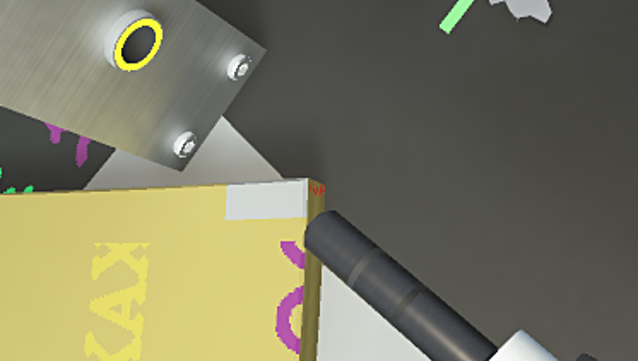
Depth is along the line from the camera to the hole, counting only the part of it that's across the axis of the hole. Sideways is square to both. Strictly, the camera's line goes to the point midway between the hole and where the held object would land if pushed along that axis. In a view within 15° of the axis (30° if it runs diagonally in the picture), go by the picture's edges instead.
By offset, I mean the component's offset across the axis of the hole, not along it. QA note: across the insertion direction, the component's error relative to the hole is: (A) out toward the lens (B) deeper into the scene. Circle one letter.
B
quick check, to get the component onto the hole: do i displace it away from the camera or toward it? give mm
toward the camera, 4 mm
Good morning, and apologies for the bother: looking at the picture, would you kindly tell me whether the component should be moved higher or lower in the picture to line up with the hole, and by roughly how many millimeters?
Higher, by 4 mm
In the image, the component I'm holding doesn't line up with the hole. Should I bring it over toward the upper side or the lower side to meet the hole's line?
upper
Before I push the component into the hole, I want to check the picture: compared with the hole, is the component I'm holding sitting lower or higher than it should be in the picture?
lower
